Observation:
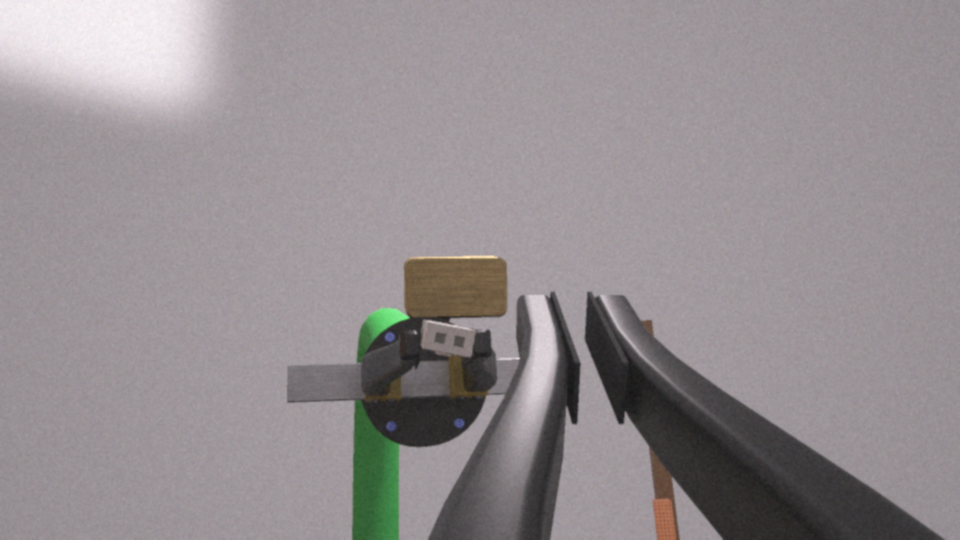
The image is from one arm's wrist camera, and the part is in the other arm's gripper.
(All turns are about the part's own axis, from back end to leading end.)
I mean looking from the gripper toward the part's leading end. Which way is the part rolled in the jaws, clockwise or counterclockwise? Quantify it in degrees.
counterclockwise, 12°
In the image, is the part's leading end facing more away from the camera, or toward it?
toward
